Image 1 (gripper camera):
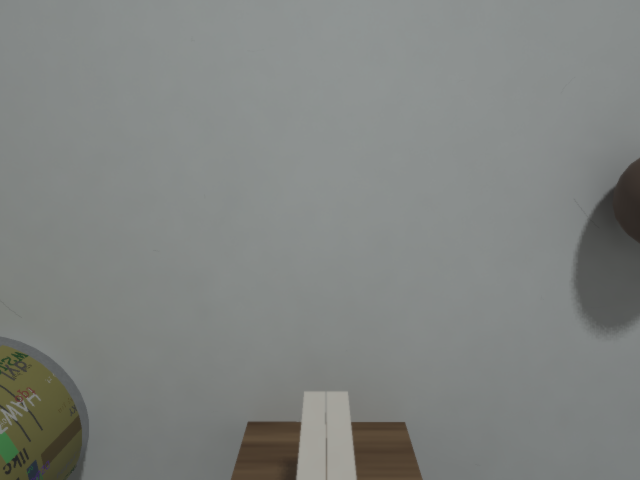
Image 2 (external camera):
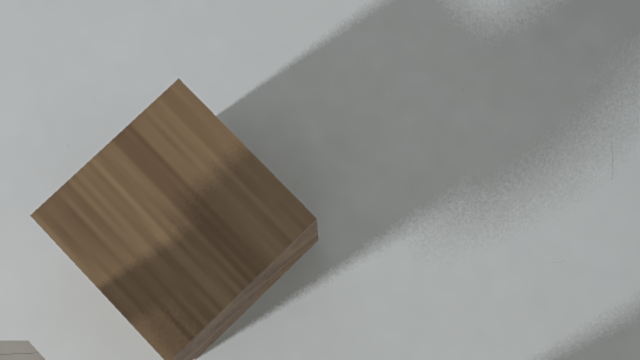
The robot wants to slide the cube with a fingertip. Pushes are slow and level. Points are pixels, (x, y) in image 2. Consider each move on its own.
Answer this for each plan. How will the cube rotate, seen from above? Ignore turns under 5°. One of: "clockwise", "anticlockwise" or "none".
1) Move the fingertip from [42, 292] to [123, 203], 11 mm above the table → clockwise
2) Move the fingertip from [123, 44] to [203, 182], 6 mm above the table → clockwise
